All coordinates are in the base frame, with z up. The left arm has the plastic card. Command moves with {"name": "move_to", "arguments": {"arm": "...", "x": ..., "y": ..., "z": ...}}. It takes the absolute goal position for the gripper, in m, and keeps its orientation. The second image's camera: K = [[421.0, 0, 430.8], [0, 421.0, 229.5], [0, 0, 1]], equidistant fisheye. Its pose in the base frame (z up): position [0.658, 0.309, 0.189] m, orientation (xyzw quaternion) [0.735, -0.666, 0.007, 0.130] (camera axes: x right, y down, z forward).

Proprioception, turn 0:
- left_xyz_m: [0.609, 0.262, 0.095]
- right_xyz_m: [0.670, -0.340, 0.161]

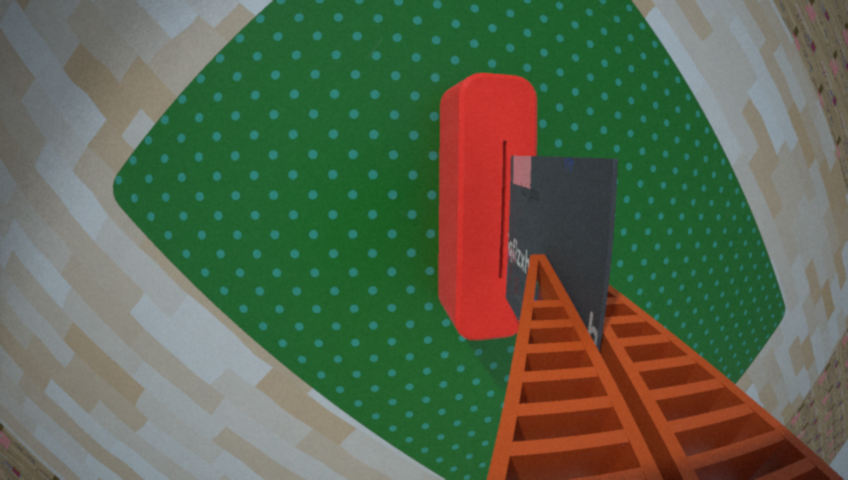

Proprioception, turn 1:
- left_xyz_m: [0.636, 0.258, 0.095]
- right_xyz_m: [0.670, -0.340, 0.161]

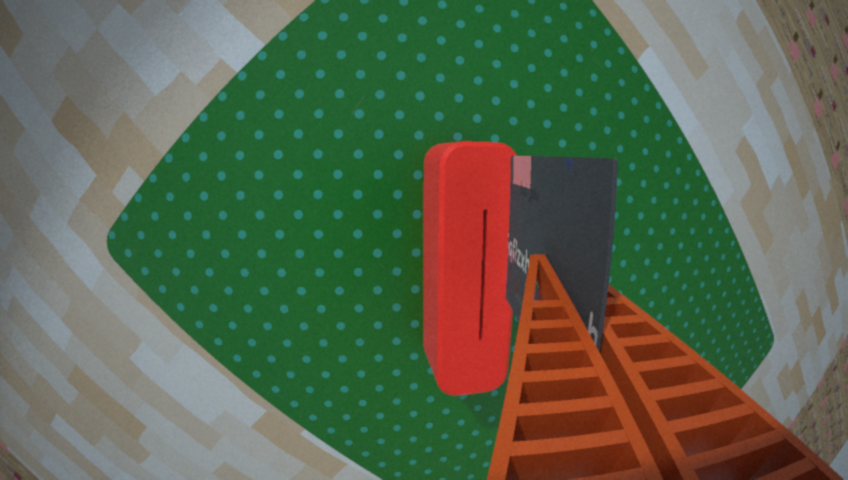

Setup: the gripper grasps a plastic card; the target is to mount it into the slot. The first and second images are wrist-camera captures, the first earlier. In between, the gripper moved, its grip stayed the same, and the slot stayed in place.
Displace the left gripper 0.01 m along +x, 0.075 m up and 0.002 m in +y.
{"name": "move_to", "arguments": {"arm": "left", "x": 0.646, "y": 0.260, "z": 0.170}}
